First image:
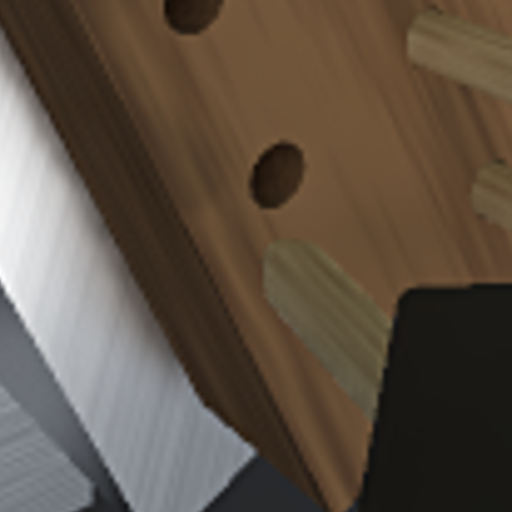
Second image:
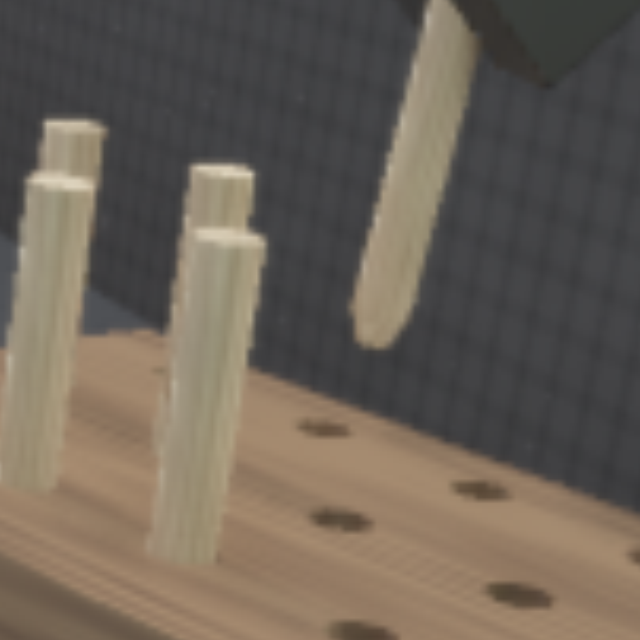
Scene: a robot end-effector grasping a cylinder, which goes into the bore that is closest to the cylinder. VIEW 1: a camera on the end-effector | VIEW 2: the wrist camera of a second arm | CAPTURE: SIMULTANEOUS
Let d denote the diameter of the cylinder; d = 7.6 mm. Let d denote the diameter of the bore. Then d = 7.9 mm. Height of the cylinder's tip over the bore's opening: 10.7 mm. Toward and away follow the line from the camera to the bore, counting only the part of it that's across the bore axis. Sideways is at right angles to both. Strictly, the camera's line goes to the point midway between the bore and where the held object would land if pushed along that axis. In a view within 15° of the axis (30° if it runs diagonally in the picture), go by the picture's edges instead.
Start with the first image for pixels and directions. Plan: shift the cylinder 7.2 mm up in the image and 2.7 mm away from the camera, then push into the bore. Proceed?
No. Tilt the cylinder's tail end 8° up in the image and 3° away from the camera, pivoting on its leading end. Then make that move, and push it straight in.
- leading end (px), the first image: (278, 255)
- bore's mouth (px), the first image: (277, 175)
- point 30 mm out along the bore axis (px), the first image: (431, 265)
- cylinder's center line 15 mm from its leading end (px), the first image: (340, 324)
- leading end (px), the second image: (371, 344)
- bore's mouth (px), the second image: (322, 429)
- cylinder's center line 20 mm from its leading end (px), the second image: (410, 196)
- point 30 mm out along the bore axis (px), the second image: (360, 205)
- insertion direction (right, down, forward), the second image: [-0.10, 0.92, 0.37]
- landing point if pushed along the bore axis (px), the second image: (358, 421)
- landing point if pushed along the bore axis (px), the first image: (229, 223)
